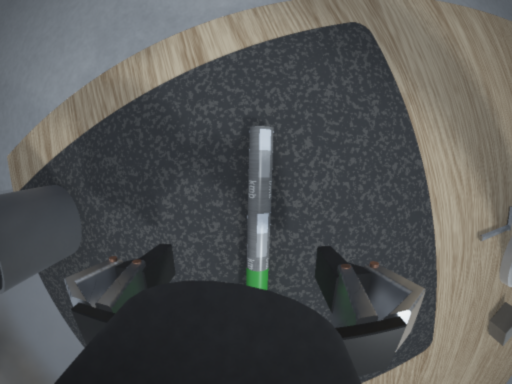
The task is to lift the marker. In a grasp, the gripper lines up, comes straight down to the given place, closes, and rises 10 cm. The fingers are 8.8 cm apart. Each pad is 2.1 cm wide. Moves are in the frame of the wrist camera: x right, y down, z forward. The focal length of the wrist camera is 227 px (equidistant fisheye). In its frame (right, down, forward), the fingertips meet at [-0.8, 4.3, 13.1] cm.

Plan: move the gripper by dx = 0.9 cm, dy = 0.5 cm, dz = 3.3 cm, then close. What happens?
It's held firmly, and lifts cleanly.

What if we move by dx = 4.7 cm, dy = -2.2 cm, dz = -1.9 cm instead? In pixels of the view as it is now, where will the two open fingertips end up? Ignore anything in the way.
[246, 233] and [400, 228]

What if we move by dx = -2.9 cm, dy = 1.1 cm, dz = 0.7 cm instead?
[140, 267] and [267, 276]

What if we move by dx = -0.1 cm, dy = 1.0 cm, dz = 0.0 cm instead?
[173, 274] and [313, 277]

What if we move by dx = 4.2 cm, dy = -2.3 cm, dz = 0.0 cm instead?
[240, 226] and [378, 223]

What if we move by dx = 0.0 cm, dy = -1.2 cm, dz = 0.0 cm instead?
[172, 242] and [316, 244]
